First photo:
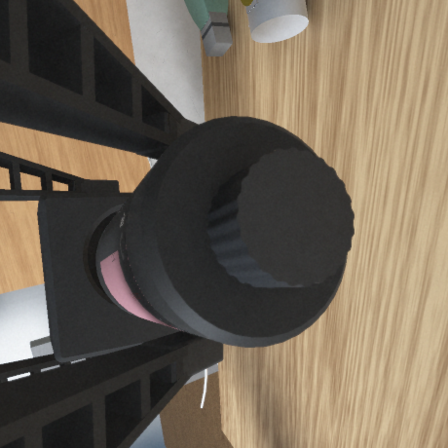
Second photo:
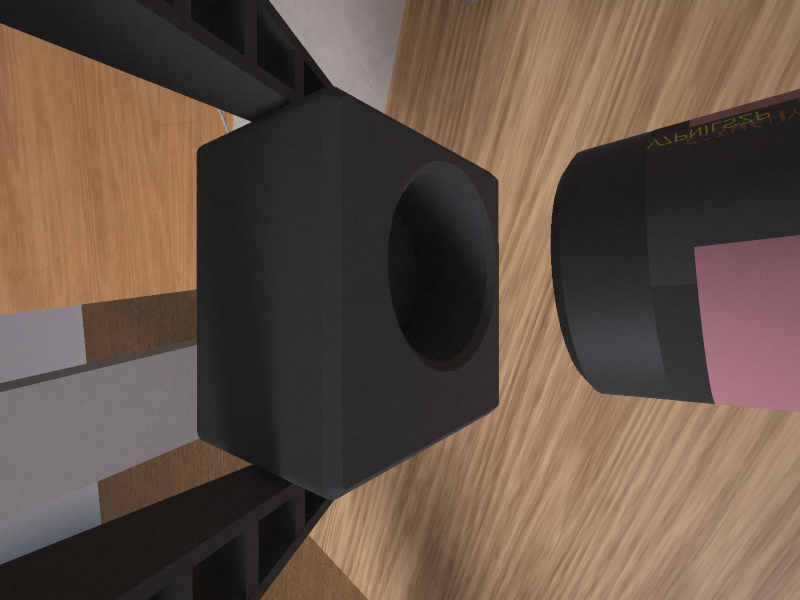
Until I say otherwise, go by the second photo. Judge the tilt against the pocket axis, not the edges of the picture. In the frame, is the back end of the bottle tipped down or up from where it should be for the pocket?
up

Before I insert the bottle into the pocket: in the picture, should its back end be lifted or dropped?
Dropped

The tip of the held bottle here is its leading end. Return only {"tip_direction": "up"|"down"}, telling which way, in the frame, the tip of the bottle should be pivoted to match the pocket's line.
{"tip_direction": "up"}

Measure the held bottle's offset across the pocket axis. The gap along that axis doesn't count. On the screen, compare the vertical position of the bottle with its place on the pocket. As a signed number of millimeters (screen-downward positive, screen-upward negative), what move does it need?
-2.2 mm

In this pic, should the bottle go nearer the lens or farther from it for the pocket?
Farther

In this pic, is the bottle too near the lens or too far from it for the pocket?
Too near

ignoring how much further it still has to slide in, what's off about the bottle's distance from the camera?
it's too close

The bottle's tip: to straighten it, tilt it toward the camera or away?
Toward, by 2°.

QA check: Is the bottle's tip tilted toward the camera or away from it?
The tip is tilted 2° away from the camera.
